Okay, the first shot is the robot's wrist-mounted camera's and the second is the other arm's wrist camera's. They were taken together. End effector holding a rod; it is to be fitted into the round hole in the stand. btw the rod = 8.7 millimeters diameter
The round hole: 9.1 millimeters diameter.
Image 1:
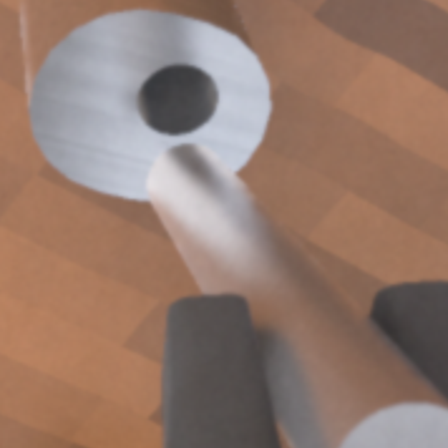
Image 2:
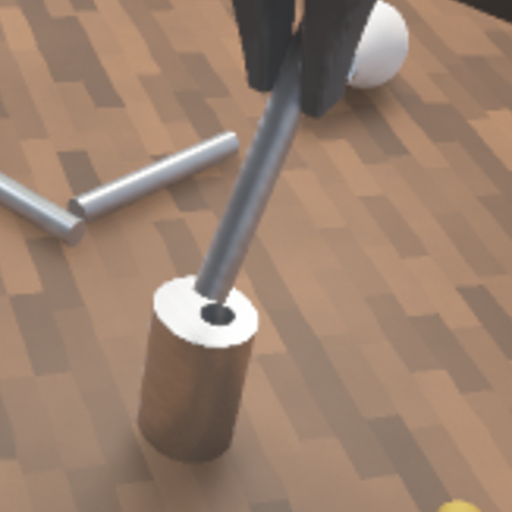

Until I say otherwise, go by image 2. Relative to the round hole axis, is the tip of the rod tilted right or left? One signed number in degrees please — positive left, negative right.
+11

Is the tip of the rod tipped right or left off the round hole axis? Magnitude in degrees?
Left, 11°

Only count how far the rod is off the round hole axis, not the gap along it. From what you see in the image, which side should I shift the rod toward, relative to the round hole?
The right

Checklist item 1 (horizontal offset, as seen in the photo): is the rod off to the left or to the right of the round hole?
Left

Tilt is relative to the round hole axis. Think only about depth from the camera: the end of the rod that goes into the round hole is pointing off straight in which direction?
Toward the camera

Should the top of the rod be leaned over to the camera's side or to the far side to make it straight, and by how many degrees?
To the camera's side, 19 degrees.

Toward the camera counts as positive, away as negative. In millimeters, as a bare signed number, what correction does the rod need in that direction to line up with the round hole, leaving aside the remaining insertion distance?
-4.3

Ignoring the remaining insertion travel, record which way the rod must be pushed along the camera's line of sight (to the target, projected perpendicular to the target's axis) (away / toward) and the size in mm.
Away, 4.3 mm
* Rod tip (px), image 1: [188, 184]
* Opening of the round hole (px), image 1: [177, 100]
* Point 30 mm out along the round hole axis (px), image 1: [229, 276]
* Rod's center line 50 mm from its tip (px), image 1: [308, 347]
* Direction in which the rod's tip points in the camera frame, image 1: [-0.09, -0.06, 0.99]
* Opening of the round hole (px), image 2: [217, 314]
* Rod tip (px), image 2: [209, 294]
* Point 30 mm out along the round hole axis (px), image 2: [237, 208]
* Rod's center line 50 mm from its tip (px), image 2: [294, 86]
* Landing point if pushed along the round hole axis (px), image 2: [204, 323]
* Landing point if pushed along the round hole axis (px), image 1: [176, 139]
